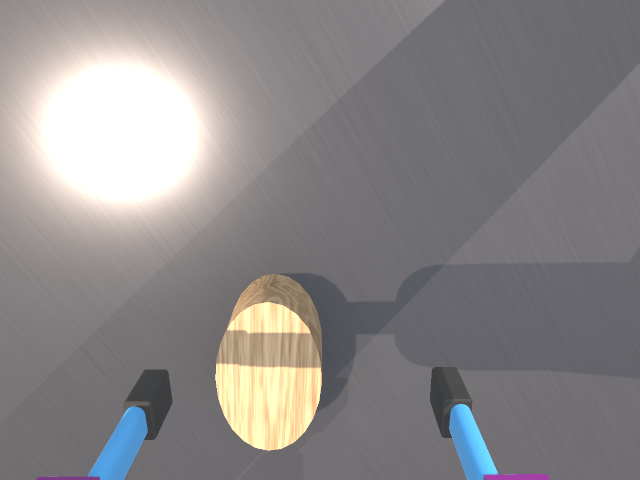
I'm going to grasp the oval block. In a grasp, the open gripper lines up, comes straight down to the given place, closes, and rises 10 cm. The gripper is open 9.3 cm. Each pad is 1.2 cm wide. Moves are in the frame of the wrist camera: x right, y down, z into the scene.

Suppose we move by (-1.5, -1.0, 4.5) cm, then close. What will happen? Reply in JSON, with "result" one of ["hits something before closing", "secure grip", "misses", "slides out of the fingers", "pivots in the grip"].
{"result": "secure grip"}

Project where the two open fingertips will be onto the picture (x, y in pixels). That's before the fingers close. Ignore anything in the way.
(169, 334) and (373, 332)

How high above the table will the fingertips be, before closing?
1.1 cm

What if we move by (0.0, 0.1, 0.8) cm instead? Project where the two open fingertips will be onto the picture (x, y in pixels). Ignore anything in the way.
(177, 383) and (425, 381)

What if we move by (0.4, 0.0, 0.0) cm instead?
(181, 386) and (441, 384)

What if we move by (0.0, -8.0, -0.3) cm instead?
(168, 162) and (432, 158)

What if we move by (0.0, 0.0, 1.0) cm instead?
(177, 378) and (423, 376)

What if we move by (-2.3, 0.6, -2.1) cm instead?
(77, 425) and (372, 423)

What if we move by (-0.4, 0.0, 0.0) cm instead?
(159, 386) and (419, 384)

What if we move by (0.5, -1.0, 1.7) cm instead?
(196, 348) and (432, 346)
